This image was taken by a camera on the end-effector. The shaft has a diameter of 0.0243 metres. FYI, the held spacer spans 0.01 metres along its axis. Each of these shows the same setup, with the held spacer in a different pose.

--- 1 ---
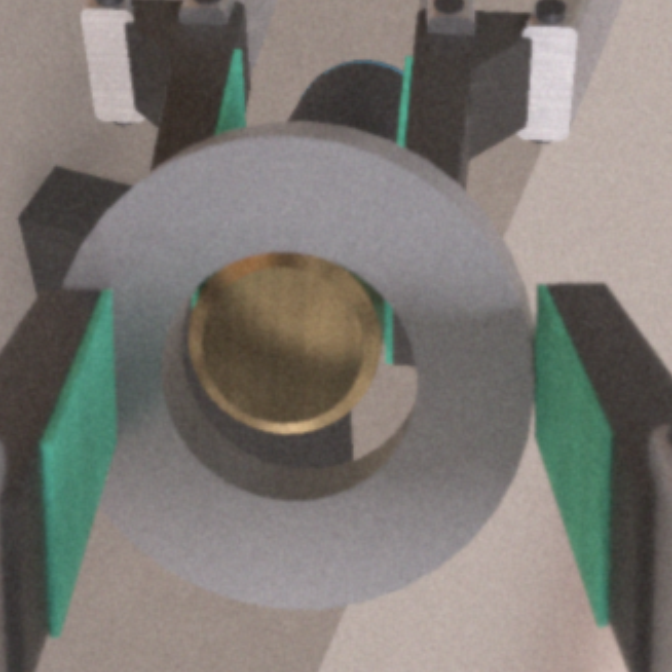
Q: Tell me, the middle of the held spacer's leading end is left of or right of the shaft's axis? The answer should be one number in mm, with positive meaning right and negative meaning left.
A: 2.4
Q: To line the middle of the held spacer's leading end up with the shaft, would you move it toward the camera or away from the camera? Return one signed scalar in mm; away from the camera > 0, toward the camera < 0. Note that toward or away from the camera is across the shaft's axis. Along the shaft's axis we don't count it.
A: 5.1

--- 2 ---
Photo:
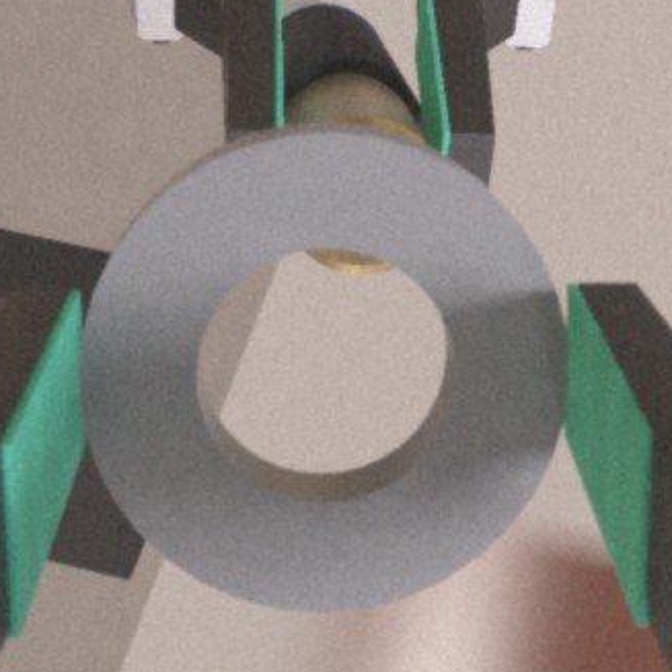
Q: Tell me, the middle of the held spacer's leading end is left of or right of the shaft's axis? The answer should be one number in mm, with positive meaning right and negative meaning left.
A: -8.6
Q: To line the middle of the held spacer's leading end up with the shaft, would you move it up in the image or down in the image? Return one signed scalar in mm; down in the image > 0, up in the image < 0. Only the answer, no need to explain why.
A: -5.8
